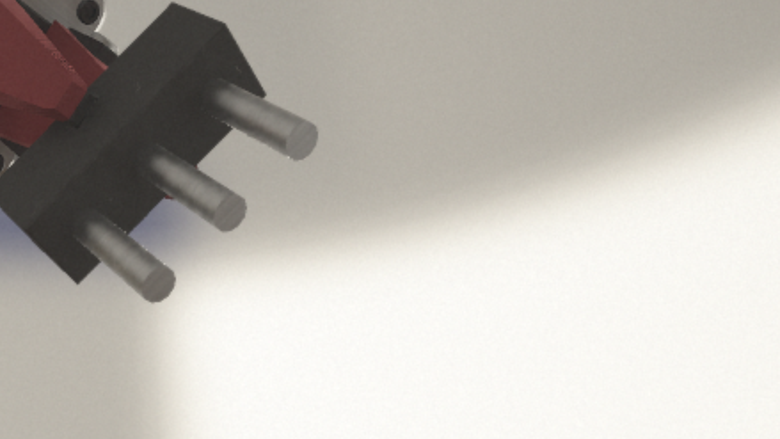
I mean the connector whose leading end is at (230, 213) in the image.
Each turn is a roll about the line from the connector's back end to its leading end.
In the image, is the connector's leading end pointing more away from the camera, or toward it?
toward
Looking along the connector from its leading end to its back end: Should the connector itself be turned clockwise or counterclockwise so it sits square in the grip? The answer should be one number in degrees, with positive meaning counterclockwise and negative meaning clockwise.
+14
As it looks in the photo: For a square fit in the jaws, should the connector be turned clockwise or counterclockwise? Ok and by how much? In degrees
14° counterclockwise
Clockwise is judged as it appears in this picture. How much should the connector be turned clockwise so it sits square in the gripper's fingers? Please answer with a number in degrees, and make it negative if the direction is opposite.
-14
